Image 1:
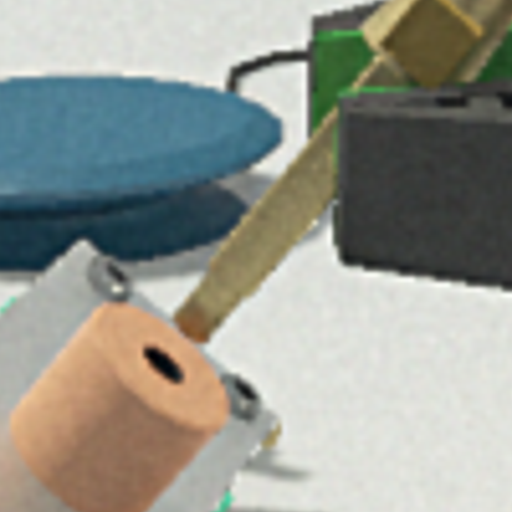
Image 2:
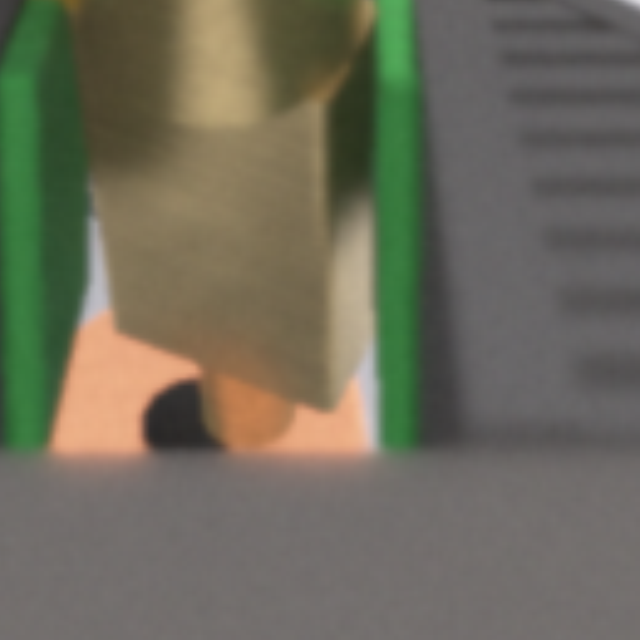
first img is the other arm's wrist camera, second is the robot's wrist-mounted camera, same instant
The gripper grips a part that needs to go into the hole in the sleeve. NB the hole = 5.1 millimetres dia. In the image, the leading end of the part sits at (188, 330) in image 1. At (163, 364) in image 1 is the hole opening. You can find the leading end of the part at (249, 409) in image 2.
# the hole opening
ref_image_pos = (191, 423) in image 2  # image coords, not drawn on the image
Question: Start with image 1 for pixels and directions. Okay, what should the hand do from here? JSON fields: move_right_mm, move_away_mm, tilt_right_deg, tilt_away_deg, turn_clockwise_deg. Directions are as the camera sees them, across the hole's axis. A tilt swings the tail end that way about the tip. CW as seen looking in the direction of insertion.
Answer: {"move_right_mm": 0.3, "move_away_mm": -3.4, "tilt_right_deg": 1, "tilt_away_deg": -5, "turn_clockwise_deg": 0}
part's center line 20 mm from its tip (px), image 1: (319, 173)
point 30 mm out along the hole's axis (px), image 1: (361, 133)
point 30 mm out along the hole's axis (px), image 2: (87, 58)
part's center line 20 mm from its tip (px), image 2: (233, 183)
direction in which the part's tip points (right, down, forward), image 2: [0.01, 0.59, 0.81]
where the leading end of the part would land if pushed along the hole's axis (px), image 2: (257, 439)
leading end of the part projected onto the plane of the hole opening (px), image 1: (170, 351)
